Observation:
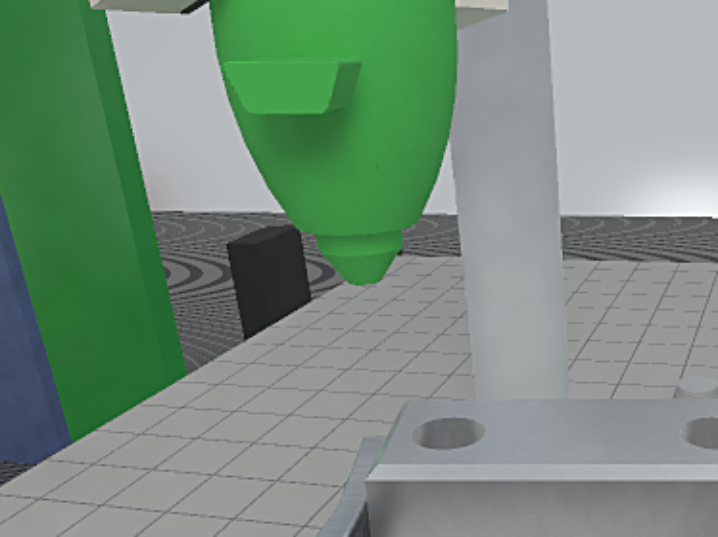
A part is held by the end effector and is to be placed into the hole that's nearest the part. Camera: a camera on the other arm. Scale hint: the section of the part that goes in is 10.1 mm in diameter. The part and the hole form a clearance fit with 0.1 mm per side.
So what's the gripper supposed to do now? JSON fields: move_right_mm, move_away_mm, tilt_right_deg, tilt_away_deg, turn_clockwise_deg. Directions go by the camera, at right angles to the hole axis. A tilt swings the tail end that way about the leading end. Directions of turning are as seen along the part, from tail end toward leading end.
{"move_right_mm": 9.1, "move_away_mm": 5.8, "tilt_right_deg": 0, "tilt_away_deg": 0, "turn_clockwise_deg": 0}
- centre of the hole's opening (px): [448, 433]
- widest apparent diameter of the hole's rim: 74 px
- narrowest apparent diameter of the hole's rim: 32 px
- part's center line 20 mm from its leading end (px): [347, 111]
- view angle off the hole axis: 64 degrees
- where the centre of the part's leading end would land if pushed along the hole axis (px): [382, 458]
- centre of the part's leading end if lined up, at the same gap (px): [436, 263]
